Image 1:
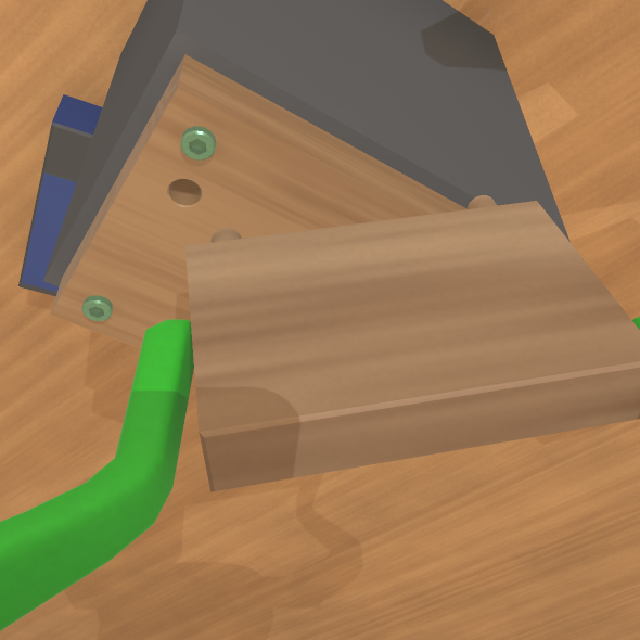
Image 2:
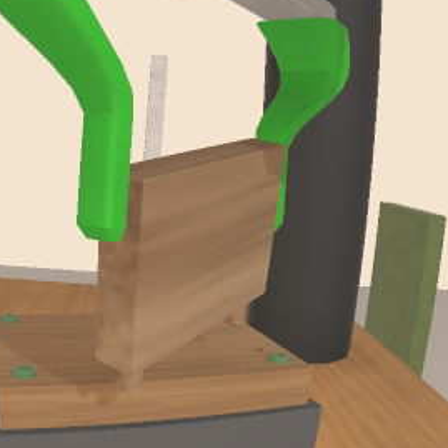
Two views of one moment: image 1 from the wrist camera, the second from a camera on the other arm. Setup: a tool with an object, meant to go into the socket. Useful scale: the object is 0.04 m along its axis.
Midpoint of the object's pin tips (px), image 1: x=355, y=222
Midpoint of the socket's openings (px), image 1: x=295, y=245
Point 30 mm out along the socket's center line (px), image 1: x=293, y=407
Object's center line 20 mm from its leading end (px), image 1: x=390, y=308
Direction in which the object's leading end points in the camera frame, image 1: [-0.19, -0.58, 0.79]
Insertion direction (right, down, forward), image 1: [-0.04, -0.70, 0.72]
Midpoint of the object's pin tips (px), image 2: x=187, y=353
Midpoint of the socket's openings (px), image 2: x=181, y=353
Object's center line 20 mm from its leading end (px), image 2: x=197, y=260
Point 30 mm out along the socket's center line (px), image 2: x=192, y=215
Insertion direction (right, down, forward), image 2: [-0.07, 0.99, 0.14]
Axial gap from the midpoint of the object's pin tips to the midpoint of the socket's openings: 4.0 mm
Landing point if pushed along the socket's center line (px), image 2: x=185, y=372
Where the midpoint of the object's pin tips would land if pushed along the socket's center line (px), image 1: x=354, y=204
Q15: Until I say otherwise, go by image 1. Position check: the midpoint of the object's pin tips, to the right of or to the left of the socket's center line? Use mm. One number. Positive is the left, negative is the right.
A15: -8.4
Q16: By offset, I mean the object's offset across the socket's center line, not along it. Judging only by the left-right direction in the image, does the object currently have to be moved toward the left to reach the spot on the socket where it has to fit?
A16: Yes
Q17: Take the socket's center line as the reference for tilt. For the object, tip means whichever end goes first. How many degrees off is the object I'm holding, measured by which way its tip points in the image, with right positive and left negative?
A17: -9°
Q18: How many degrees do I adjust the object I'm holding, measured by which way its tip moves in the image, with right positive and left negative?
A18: 9°
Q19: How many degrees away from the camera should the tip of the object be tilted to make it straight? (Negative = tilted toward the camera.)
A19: -8°
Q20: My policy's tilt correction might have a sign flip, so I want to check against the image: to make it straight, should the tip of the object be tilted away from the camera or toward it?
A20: The tip should be tilted toward the camera.
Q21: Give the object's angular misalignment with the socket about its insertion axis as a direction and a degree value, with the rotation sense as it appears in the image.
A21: anticlockwise 34 deg
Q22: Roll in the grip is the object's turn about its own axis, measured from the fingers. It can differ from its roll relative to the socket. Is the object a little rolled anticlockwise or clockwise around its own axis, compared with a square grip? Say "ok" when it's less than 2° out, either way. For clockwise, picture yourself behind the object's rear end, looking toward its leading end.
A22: ok
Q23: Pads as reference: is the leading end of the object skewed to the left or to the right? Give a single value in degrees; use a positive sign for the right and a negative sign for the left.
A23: -12
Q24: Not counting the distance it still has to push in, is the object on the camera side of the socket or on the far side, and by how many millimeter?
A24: On the camera side, 7.1 mm.
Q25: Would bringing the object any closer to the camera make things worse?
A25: Yes
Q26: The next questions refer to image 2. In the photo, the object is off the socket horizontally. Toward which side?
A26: The right side
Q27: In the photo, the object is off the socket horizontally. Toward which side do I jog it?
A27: The left side
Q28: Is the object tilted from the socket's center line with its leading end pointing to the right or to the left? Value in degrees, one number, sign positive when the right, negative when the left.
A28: -1
